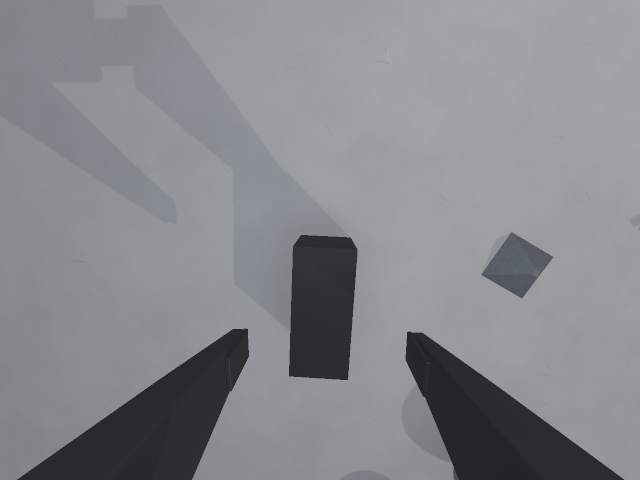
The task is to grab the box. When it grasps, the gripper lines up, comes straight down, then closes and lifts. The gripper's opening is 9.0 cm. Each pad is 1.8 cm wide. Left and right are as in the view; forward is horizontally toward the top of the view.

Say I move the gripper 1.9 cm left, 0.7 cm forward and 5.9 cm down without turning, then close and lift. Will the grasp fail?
No.

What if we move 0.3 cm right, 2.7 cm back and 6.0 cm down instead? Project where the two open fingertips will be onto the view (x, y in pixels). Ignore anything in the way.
(275, 331) and (385, 334)

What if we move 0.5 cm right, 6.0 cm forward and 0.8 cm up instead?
(249, 242) and (428, 244)

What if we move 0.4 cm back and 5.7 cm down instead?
(270, 306) and (383, 308)

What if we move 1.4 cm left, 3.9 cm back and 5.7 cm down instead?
(255, 346) and (364, 348)

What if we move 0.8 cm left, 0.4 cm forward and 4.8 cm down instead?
(257, 301) and (376, 303)

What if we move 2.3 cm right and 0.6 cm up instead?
(287, 349) and (452, 352)

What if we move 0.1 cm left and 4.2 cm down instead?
(265, 310) and (387, 312)
